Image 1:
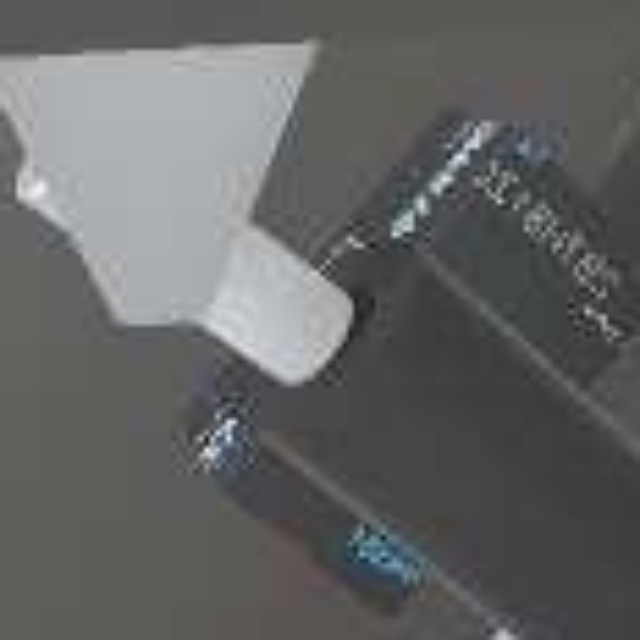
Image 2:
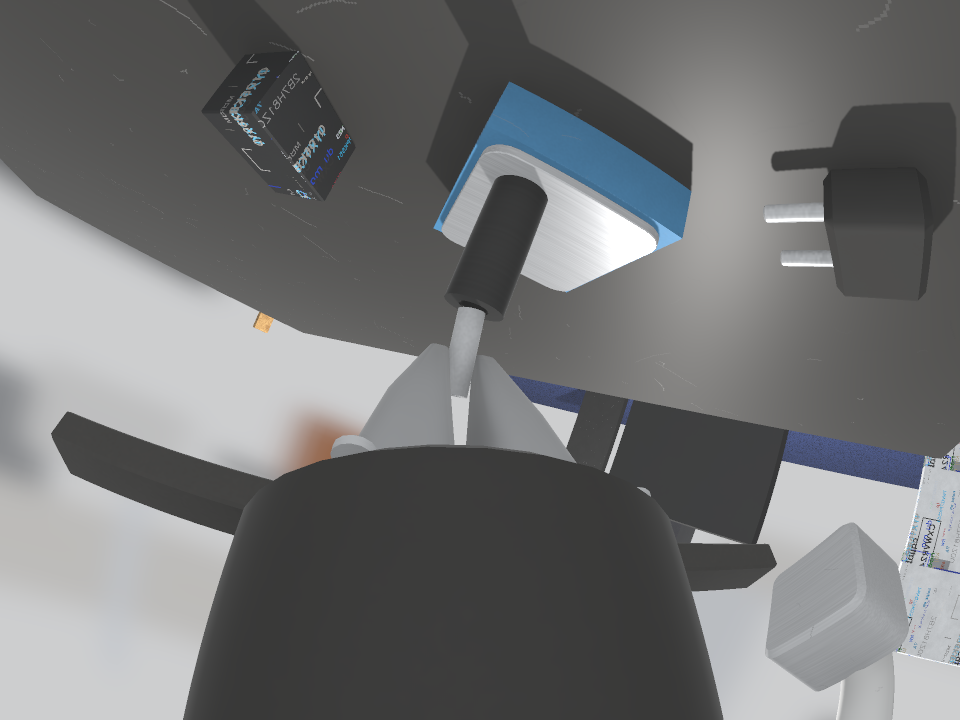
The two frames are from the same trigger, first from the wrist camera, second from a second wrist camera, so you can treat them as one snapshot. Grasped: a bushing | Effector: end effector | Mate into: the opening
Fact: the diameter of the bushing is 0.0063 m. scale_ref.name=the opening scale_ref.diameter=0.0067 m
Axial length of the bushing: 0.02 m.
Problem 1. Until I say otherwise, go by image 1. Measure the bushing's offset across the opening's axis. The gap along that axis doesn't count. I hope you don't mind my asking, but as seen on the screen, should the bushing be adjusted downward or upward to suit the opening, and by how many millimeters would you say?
Upward, 1 mm
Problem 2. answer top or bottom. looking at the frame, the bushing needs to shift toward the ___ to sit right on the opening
top
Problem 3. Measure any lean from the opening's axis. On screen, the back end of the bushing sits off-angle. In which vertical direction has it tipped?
Down
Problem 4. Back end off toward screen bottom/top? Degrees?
Toward screen bottom, 3.6°
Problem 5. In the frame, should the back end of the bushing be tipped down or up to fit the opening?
up
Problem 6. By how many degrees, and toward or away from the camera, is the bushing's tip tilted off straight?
8.3 degrees, away from the camera.
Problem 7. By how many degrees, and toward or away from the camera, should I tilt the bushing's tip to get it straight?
8.3 degrees, toward the camera.
